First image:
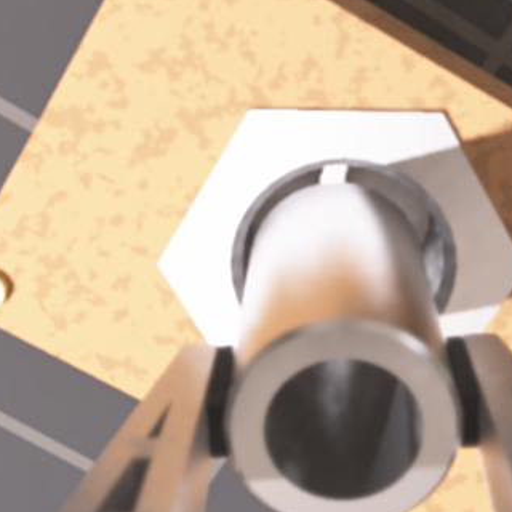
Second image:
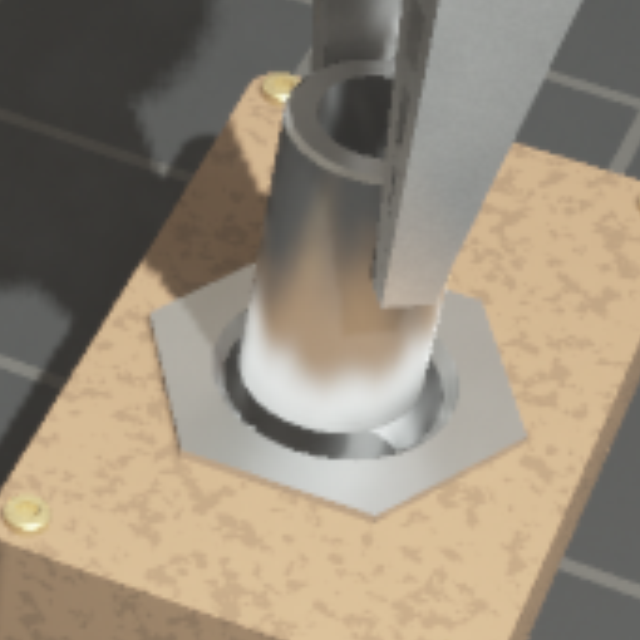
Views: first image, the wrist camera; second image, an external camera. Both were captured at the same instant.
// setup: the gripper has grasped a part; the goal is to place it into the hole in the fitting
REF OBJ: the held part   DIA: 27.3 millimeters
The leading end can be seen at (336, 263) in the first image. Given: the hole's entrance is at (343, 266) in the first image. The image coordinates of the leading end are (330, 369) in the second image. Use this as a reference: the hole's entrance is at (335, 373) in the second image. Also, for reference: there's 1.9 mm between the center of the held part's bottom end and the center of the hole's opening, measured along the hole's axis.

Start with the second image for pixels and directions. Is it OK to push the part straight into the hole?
Yes. It's lined up and straight, so slide it straight in.
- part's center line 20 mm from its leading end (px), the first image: (339, 321)
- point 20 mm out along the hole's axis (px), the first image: (346, 323)
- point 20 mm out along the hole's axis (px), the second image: (357, 271)
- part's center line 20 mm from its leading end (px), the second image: (352, 266)
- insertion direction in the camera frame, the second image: [-0.03, 0.65, 0.76]
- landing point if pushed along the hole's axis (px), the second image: (328, 378)
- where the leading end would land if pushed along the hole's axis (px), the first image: (336, 259)
